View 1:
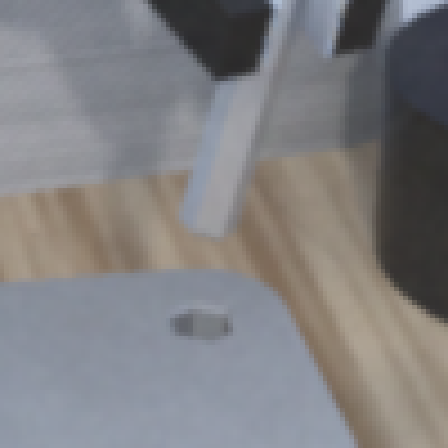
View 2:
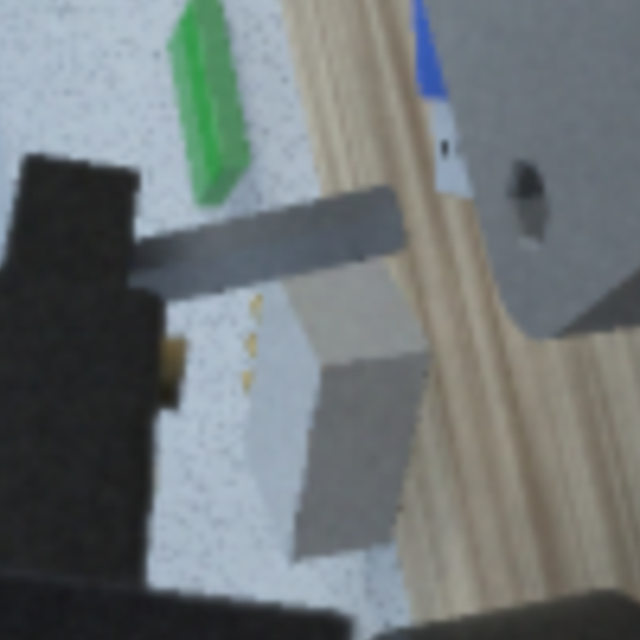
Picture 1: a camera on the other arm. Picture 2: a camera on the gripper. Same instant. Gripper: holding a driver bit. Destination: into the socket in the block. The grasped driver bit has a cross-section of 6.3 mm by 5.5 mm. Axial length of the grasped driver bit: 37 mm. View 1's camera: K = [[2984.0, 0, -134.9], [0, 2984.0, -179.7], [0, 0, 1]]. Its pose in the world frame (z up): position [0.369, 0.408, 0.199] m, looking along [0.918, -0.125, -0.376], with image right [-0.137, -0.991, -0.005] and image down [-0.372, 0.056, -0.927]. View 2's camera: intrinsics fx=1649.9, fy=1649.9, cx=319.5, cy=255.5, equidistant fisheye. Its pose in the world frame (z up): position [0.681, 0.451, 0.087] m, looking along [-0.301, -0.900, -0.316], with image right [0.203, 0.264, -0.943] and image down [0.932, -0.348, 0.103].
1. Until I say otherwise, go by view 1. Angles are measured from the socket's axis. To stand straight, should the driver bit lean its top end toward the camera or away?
toward

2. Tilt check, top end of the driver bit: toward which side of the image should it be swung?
Left

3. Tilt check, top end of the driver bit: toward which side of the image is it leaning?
Right

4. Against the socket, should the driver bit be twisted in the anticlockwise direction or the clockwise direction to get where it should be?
clockwise

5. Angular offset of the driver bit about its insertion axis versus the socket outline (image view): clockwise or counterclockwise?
counterclockwise
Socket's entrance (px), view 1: (201, 321)
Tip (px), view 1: (205, 228)
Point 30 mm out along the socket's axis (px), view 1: (212, 72)
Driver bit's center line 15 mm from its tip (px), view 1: (244, 102)
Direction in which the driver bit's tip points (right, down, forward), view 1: [-0.23, 0.92, 0.30]
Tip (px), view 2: (398, 217)
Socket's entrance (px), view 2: (526, 204)
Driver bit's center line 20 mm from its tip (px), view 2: (153, 272)
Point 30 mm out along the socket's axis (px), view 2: (174, 240)
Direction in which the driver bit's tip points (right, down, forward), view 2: [0.97, -0.22, 0.10]
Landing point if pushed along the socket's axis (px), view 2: (526, 204)
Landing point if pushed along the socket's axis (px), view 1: (201, 321)
